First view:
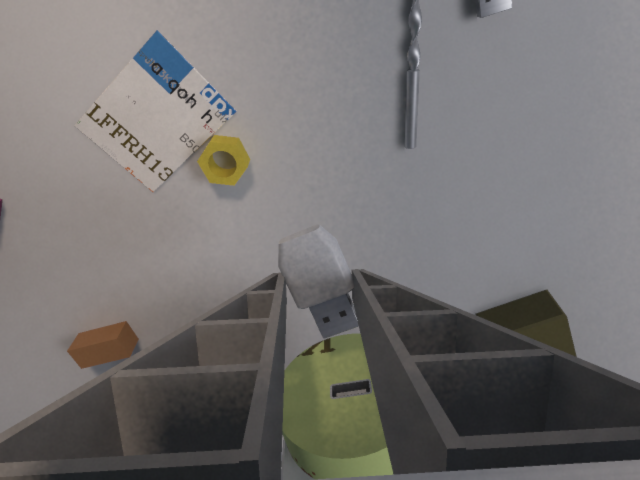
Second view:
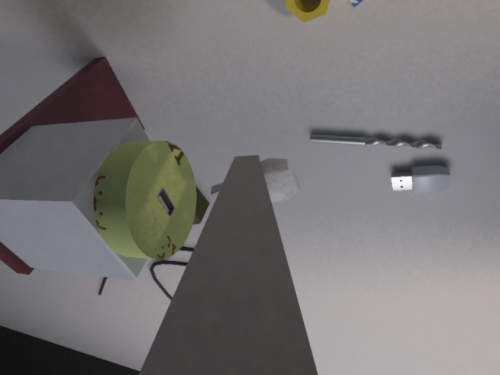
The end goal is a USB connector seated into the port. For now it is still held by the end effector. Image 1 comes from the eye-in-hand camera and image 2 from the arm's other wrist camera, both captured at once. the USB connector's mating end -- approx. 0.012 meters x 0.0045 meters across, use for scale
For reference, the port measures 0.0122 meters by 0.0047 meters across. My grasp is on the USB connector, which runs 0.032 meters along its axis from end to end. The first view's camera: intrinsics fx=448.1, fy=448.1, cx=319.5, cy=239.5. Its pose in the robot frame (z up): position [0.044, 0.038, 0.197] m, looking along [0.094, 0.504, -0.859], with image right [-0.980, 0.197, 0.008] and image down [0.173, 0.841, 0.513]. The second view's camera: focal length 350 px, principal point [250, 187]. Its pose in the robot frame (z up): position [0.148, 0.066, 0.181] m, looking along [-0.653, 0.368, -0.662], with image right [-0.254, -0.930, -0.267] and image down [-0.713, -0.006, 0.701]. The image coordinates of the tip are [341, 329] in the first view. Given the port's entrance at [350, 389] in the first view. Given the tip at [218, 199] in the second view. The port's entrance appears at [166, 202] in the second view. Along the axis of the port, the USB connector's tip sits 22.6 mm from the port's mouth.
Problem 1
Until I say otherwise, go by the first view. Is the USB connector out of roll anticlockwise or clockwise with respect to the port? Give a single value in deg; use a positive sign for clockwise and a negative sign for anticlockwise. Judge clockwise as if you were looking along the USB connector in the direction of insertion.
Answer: -1
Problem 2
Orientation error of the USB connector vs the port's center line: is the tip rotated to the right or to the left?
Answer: Right
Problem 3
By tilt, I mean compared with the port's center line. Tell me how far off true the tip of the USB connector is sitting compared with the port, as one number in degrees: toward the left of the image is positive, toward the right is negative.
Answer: -10°
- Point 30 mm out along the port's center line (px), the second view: [231, 204]
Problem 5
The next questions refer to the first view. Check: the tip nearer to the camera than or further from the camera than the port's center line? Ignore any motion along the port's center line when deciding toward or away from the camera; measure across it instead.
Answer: Further
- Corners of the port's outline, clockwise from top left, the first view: [331, 385], [368, 380], [370, 392], [332, 397]
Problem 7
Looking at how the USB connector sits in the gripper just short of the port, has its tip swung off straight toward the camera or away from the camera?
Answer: Its tip has swung 15° toward the camera.
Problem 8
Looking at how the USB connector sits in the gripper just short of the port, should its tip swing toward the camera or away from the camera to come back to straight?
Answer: Its tip should swing 15° away from the camera.
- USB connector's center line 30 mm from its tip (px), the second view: [287, 176]
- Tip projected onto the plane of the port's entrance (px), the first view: [353, 380]
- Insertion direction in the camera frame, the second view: [-0.93, -0.01, 0.37]
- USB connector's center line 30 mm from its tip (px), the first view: [302, 241]
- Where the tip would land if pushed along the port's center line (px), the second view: [170, 198]
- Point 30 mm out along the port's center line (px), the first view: [333, 318]
